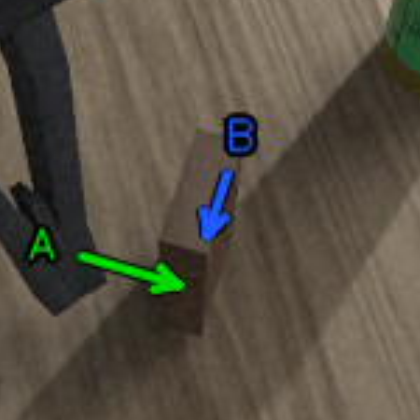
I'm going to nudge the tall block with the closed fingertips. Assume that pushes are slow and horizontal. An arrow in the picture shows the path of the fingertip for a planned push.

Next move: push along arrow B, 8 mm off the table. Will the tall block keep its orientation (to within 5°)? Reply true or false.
true
